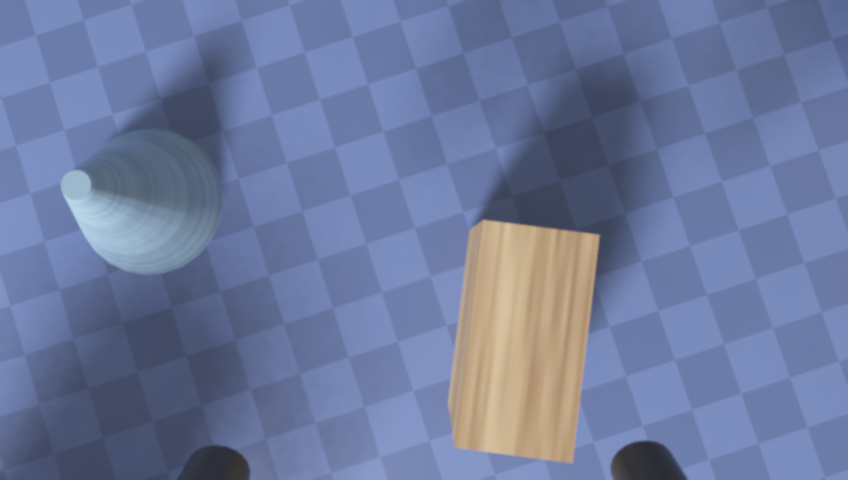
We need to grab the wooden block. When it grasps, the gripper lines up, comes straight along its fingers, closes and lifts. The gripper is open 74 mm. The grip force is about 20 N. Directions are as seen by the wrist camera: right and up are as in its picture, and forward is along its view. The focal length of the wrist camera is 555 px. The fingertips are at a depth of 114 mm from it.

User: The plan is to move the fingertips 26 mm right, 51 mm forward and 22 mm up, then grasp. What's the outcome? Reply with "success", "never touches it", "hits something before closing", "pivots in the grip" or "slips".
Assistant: success
